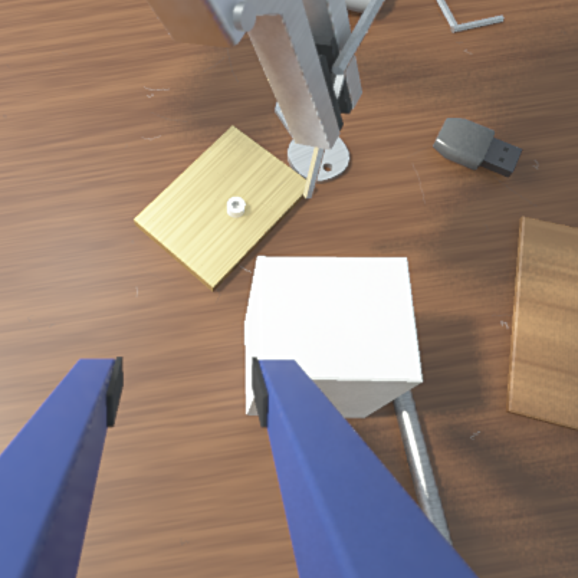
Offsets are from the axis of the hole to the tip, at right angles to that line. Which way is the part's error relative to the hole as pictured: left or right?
Right

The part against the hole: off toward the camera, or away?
toward the camera

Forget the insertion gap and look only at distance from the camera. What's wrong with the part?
Too close to the camera.

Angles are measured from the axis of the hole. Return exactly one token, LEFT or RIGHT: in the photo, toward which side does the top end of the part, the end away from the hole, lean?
LEFT
